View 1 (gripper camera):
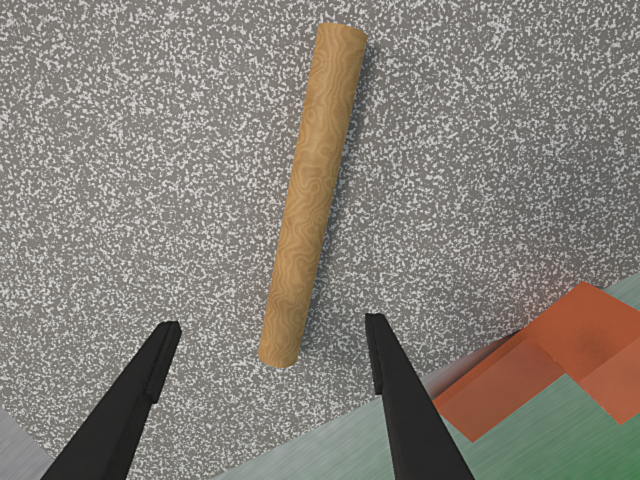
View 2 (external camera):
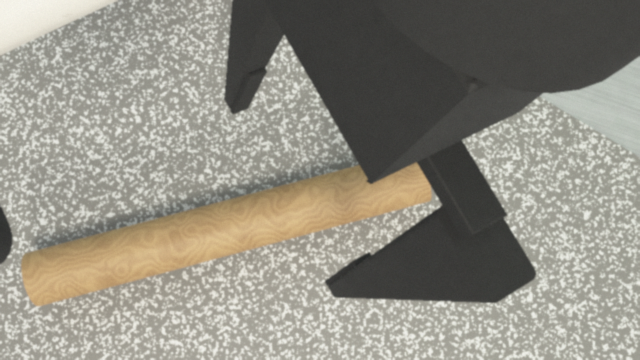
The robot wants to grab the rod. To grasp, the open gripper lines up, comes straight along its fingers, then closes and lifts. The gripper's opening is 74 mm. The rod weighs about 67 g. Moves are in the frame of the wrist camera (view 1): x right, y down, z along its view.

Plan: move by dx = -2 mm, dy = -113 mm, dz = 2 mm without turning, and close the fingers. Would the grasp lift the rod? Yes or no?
No

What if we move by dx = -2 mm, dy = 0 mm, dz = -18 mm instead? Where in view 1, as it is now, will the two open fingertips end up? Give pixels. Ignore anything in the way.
[157, 337] and [366, 329]

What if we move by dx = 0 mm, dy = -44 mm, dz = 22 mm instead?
[198, 218] and [358, 212]

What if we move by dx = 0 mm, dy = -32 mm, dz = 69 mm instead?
[224, 244] and [350, 239]

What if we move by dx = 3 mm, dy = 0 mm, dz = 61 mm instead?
[225, 300] and [356, 295]

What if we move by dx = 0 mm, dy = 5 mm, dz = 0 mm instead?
[180, 337] and [364, 330]

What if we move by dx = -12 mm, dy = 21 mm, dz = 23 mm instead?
[172, 358] and [331, 352]

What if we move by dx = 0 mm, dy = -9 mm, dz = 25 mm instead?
[200, 295] and [358, 289]

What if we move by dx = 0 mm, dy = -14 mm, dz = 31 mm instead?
[204, 282] and [357, 276]
